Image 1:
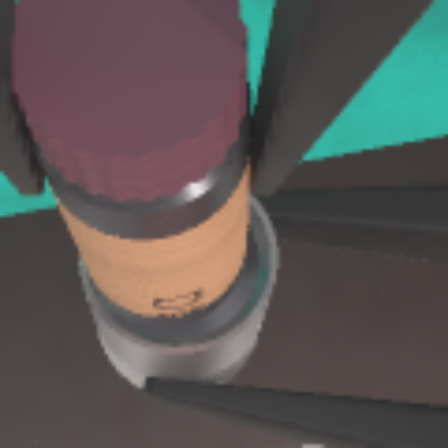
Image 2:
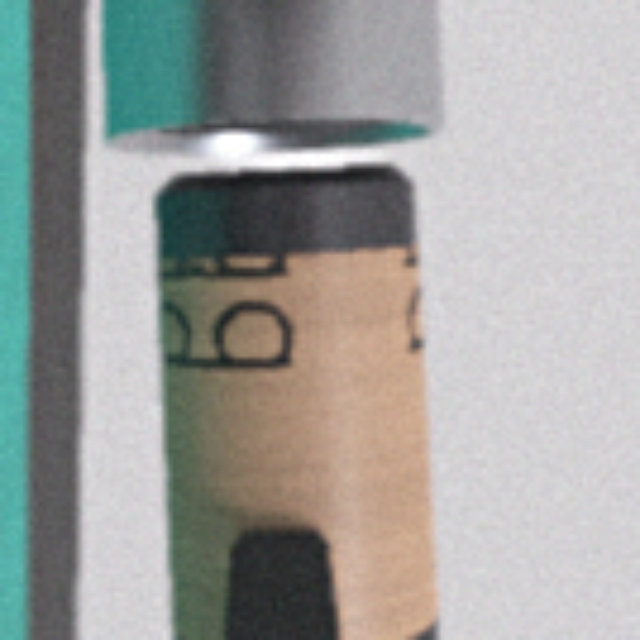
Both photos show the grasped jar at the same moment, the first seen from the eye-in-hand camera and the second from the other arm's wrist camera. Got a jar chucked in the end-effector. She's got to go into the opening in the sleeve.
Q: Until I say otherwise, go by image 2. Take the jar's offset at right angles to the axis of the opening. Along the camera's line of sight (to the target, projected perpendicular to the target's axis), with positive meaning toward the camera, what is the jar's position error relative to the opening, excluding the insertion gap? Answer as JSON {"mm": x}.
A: {"mm": -2.0}
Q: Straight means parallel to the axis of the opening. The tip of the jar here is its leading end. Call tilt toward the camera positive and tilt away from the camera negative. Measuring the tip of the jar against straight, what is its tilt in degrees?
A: +2.9°
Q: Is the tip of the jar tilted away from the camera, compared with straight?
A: No
